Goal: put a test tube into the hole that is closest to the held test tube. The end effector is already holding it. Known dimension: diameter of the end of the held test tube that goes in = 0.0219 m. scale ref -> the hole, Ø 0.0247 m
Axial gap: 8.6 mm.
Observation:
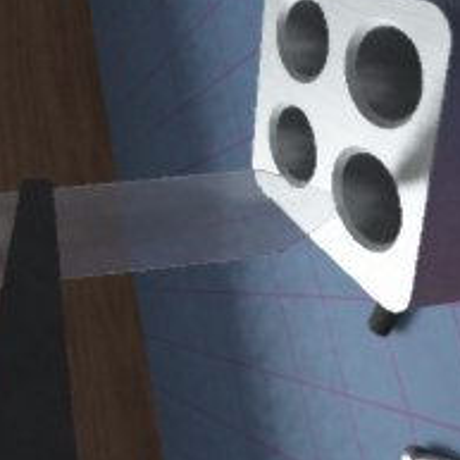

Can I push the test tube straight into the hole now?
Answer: Yes. It's lined up and straight, so slide it straight in.
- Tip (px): (336, 204)
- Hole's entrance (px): (363, 198)
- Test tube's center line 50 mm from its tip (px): (156, 222)
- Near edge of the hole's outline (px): (394, 194)
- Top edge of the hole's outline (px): (351, 153)
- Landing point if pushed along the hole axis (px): (364, 200)
